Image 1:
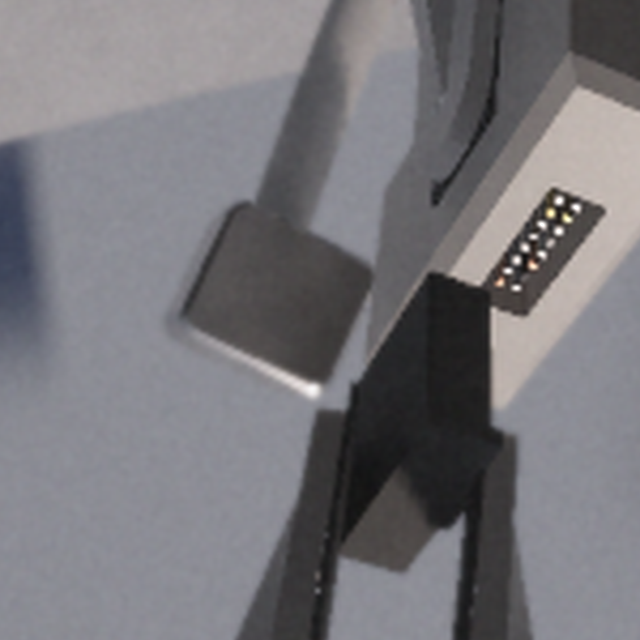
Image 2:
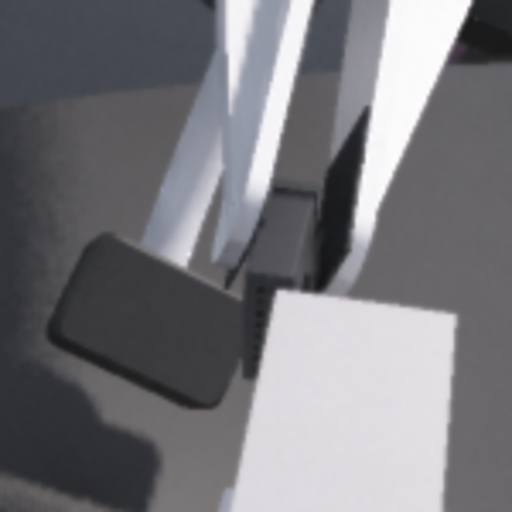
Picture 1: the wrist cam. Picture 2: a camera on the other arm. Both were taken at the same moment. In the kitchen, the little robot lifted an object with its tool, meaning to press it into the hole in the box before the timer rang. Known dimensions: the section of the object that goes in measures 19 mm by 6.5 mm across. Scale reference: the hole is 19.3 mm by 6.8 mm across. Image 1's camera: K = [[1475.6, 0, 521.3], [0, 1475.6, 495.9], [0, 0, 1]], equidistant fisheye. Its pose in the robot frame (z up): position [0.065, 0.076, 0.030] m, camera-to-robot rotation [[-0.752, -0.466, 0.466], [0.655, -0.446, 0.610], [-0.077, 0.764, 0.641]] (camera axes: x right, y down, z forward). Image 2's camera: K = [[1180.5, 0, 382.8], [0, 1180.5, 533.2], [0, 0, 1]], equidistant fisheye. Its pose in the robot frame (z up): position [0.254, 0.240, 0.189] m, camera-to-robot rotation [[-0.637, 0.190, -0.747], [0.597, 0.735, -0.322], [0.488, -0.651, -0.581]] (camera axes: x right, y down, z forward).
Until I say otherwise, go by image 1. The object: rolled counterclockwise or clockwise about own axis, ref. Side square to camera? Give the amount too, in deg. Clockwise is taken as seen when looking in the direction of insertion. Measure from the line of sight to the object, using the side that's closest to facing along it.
clockwise, 24°
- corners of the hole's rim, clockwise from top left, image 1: (551, 186), (609, 209), (525, 319), (470, 299)
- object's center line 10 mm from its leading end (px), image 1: (416, 419)
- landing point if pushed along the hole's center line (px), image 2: (245, 430)
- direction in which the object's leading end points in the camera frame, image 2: [-0.11, 0.78, -0.62]
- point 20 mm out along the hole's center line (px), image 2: (361, 331)
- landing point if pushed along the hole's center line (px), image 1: (429, 223)

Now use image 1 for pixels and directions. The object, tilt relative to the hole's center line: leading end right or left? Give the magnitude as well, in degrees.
left, 3°

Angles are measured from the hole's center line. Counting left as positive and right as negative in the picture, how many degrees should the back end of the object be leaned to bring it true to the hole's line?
3°

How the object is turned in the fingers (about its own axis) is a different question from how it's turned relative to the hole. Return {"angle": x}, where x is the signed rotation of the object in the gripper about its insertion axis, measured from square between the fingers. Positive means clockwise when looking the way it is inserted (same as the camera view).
{"angle": 20}

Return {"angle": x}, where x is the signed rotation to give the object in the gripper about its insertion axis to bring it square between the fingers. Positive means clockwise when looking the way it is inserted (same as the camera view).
{"angle": -20}
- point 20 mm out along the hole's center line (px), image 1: (534, 400)
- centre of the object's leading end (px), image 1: (418, 342)
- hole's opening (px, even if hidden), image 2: (345, 449)
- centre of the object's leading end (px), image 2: (266, 332)
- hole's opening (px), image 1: (537, 255)

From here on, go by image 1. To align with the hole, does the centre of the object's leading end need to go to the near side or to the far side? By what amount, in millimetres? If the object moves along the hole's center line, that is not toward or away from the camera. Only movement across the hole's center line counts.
far side, 3.9 mm

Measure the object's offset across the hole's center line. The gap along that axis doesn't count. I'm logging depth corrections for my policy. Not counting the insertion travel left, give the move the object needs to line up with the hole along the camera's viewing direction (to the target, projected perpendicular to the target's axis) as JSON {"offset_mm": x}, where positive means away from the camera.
{"offset_mm": 3.9}
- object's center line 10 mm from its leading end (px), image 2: (279, 283)

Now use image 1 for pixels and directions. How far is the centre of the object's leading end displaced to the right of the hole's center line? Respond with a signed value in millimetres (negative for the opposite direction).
-11.6

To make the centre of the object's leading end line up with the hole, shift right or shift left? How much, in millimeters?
right, 11.6 mm
